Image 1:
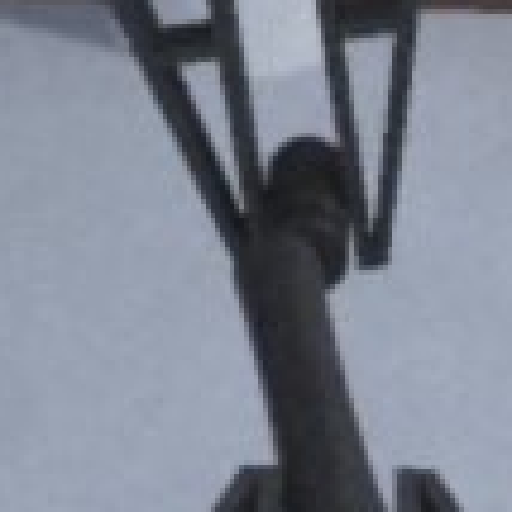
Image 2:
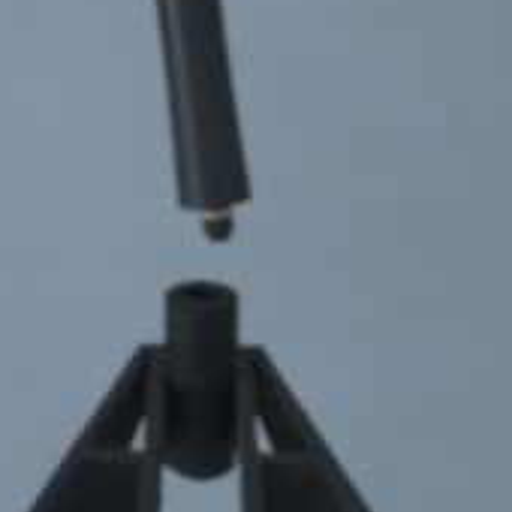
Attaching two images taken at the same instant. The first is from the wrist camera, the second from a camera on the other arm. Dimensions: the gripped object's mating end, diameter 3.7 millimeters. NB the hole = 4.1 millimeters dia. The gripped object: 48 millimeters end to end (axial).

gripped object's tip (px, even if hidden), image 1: (270, 247)
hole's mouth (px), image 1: (303, 260)
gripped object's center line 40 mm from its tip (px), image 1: (330, 498)
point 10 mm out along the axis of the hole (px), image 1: (301, 303)
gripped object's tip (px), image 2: (220, 240)
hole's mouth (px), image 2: (201, 293)
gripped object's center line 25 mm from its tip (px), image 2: (191, 27)
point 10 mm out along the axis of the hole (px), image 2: (202, 217)
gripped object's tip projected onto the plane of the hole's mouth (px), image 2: (219, 314)
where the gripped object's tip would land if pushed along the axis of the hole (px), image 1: (274, 208)
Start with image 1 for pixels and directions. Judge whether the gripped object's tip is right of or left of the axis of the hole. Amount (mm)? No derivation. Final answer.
left, 3 mm
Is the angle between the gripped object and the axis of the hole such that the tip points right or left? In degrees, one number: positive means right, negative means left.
-9
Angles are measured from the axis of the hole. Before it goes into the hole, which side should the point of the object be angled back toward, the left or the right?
It should be angled back toward the right.
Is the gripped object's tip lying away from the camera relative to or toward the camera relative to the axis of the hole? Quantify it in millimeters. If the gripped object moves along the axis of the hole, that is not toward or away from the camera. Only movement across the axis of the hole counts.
toward, 6 mm
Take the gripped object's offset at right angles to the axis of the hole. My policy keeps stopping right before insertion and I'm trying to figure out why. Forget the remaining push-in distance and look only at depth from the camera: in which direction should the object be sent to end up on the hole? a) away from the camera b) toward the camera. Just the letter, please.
a
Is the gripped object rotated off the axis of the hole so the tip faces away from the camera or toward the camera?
toward
